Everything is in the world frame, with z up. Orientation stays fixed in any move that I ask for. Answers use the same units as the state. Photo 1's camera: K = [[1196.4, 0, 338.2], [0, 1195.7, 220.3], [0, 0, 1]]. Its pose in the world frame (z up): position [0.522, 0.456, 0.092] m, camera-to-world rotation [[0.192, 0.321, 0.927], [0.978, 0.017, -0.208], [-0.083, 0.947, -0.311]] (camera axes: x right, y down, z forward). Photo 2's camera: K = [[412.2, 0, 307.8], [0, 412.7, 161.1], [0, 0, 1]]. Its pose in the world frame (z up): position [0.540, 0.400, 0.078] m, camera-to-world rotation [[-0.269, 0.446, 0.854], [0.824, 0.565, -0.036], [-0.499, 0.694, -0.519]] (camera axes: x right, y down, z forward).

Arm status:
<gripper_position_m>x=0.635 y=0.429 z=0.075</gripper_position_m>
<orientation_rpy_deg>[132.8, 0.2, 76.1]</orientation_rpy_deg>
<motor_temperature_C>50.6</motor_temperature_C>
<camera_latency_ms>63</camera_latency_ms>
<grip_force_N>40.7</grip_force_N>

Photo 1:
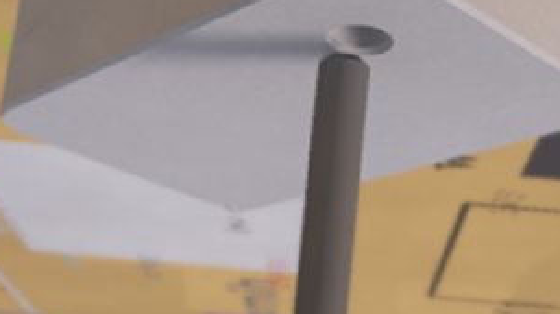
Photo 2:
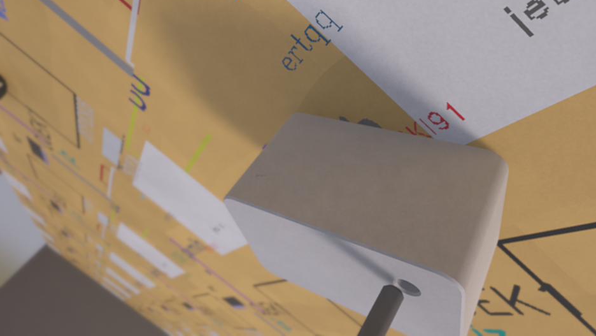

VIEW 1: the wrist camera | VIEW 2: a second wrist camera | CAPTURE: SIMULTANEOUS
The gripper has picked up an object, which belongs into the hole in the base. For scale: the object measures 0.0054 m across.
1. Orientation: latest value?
[132.8, 0.2, 76.1]
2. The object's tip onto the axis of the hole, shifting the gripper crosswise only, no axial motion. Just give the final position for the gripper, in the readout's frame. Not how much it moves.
x=0.633 y=0.431 z=0.075
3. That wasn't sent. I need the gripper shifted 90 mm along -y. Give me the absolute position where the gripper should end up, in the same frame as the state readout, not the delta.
x=0.635 y=0.339 z=0.075
